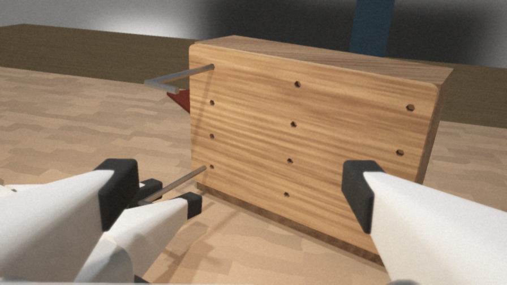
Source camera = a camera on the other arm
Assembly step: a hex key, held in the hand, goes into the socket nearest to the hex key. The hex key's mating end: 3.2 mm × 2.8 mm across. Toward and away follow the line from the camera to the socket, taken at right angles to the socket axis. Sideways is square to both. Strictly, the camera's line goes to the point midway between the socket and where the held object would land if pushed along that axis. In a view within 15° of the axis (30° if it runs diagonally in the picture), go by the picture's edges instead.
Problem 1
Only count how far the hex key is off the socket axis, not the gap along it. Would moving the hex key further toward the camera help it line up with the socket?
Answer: Yes
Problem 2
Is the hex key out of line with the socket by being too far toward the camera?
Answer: No
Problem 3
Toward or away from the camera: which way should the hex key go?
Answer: Toward the camera
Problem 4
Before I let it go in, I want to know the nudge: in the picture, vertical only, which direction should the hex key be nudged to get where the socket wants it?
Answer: Down
